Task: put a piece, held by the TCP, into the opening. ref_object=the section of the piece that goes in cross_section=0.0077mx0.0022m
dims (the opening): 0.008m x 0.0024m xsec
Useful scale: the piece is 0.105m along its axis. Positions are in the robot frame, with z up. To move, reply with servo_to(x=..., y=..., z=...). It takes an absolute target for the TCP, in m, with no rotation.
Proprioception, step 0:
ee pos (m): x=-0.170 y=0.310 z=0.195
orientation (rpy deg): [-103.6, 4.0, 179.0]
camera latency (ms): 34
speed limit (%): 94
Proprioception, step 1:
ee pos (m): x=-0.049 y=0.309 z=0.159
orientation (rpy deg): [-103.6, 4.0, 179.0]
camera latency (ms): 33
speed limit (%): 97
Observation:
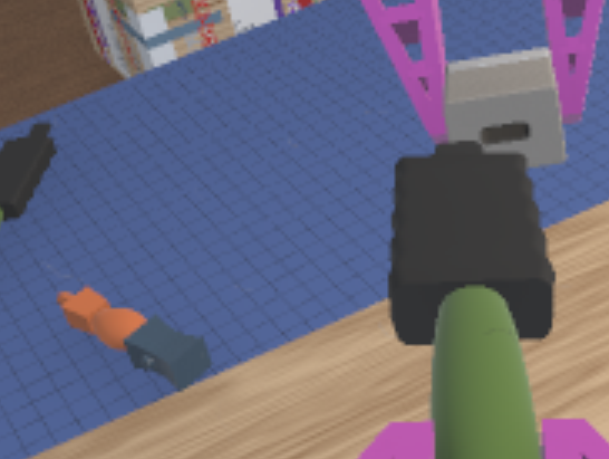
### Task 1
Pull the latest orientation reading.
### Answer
[-103.6, 4.0, 179.0]
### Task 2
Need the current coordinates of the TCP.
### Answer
x=-0.049 y=0.309 z=0.159
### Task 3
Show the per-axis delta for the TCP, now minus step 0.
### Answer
x=0.121 y=-0.001 z=-0.036
